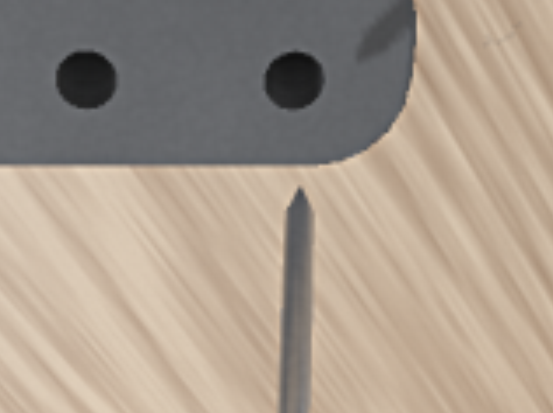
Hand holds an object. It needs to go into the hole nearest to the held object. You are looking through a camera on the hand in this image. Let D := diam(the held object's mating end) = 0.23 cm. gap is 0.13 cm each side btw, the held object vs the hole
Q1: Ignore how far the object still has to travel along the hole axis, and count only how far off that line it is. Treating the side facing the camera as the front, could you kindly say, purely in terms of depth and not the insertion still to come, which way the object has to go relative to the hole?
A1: Toward the front

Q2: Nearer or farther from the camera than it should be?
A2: farther

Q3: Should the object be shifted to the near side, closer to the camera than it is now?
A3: Yes

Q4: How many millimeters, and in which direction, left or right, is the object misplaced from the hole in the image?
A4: 1.1 mm, left

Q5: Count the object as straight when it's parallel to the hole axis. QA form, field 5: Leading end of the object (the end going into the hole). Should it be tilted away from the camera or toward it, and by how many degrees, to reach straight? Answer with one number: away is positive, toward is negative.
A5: 5.0°

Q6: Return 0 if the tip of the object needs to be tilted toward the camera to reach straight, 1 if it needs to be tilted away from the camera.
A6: 1

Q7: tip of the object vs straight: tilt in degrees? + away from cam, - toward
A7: -5.0°

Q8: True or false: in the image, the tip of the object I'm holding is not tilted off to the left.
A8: True

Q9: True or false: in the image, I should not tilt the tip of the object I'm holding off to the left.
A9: False

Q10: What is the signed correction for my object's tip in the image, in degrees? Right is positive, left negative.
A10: -7.2°
